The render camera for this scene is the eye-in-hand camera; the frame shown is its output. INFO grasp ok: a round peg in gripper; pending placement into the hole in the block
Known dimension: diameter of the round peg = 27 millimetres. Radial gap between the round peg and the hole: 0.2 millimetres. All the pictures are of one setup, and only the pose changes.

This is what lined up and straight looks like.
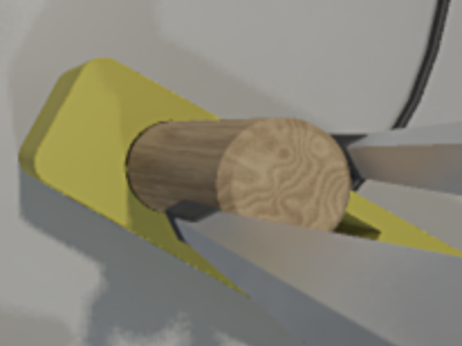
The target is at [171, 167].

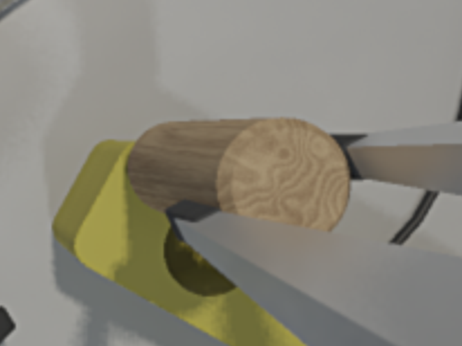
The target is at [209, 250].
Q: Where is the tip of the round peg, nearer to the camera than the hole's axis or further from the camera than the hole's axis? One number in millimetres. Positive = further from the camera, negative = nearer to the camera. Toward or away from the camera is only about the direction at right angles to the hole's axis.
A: -19

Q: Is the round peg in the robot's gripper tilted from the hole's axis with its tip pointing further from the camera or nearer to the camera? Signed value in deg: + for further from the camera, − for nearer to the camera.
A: 0

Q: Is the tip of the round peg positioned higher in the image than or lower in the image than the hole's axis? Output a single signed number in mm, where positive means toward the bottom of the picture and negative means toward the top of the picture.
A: -20

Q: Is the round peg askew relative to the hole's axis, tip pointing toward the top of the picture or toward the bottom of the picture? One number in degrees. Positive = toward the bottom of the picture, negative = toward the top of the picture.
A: 0
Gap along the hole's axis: 2 mm

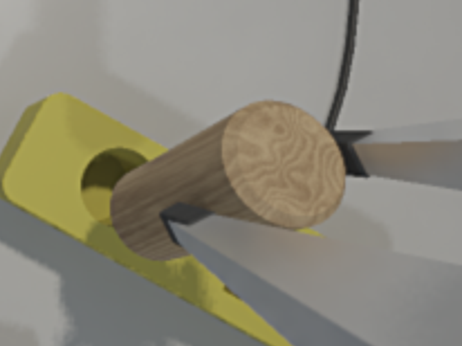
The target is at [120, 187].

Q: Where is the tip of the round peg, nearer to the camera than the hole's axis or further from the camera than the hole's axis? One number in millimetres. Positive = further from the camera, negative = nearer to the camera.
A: -1

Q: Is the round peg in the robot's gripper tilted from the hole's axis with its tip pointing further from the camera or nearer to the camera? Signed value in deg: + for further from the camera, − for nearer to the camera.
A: -3

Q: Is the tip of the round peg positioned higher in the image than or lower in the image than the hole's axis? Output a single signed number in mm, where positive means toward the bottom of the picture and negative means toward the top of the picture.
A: 7

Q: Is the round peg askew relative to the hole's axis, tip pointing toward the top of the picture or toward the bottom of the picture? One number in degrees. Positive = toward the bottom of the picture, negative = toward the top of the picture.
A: 16
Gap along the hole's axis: 30 mm

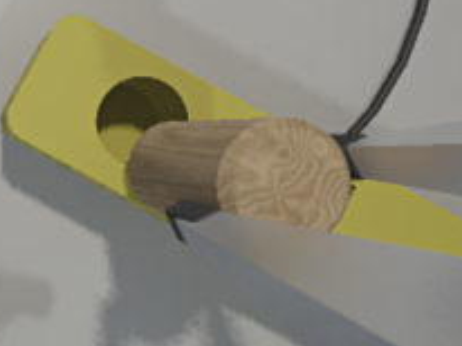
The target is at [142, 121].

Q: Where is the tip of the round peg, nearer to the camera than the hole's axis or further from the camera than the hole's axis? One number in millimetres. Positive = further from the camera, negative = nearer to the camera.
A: 8

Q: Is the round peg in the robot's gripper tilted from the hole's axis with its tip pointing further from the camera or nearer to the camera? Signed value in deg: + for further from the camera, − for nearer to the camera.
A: -3

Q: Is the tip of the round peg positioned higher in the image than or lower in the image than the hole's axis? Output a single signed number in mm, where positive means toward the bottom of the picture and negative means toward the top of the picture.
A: 13

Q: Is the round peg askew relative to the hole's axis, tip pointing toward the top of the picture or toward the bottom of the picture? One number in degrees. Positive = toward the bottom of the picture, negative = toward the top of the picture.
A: 0
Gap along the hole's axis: 2 mm

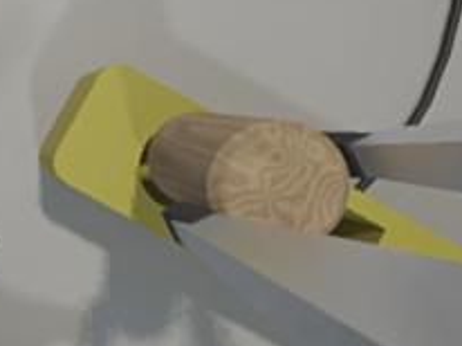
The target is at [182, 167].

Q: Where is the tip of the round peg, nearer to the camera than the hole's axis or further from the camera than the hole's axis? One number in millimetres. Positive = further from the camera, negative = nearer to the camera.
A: -2

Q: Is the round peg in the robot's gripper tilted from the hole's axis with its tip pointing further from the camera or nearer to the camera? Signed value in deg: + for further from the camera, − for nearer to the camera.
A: 5

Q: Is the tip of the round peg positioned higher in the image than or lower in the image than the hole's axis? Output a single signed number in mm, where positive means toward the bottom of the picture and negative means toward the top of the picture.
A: -4

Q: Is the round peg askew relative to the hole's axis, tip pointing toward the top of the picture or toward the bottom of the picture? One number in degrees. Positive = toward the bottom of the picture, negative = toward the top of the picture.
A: -3
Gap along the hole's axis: 11 mm

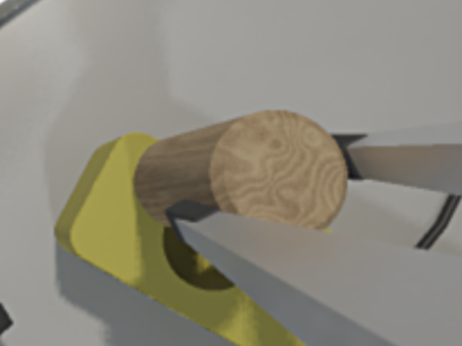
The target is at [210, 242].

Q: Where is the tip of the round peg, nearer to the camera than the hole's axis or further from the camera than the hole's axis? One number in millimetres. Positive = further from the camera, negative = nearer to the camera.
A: -9

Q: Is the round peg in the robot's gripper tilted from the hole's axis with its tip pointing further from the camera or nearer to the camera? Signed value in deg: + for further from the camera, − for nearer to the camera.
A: -1

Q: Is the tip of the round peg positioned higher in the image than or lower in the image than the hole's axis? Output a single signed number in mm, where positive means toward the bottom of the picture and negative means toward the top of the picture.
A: -17

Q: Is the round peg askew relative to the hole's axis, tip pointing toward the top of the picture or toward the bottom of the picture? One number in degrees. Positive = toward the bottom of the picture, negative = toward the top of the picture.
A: -1
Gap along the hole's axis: 0 mm

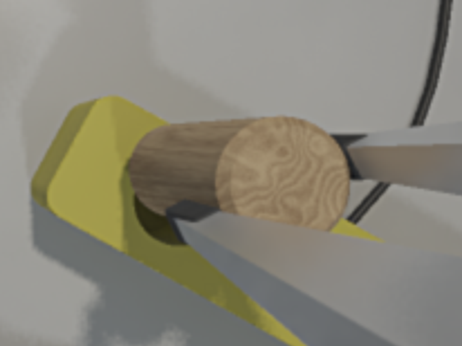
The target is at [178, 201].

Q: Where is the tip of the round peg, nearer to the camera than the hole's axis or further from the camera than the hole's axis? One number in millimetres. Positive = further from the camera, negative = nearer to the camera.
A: -6

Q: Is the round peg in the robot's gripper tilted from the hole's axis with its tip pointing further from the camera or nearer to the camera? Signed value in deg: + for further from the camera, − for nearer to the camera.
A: 0

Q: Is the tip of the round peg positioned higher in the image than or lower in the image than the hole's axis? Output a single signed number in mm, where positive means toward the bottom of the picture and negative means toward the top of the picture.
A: -9

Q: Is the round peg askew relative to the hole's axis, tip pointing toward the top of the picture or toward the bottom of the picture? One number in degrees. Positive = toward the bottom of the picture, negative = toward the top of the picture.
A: 0
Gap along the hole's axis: 8 mm

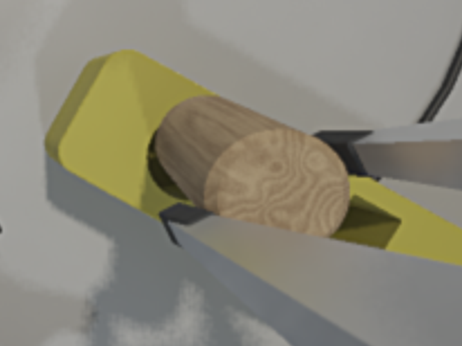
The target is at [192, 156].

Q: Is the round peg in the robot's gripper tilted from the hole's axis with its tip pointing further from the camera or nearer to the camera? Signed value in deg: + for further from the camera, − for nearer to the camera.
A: 5

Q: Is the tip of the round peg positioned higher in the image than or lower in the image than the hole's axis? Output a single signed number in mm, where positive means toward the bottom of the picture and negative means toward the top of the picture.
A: -5

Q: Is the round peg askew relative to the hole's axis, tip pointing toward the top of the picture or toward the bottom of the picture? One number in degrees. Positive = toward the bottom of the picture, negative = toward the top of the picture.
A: -9
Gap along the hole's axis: 7 mm
